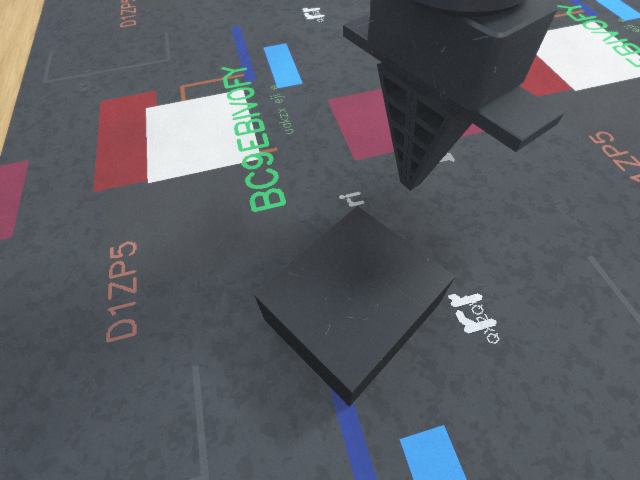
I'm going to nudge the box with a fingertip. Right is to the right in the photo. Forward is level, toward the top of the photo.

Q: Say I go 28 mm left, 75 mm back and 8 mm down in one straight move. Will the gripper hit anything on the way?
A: Yes
